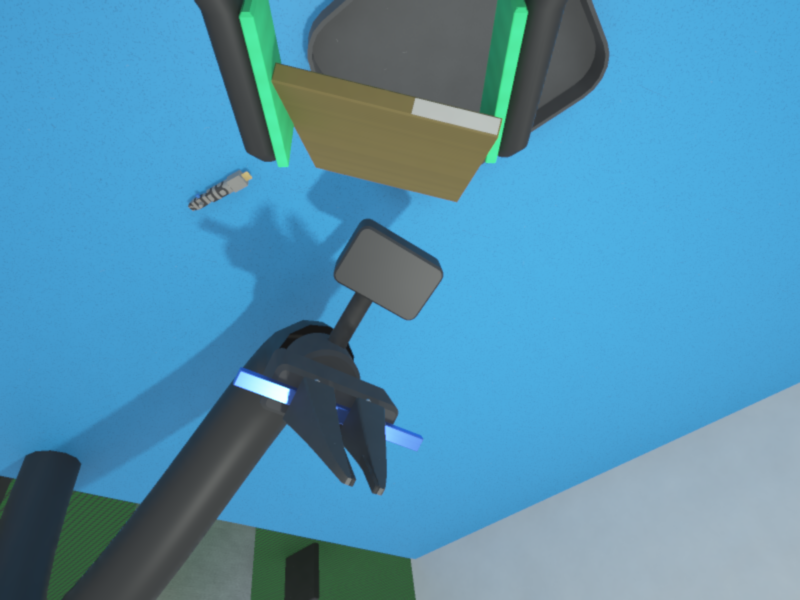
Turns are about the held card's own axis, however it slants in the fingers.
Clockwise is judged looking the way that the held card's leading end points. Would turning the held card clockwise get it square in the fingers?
no
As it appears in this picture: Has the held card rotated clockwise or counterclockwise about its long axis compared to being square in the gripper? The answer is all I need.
clockwise
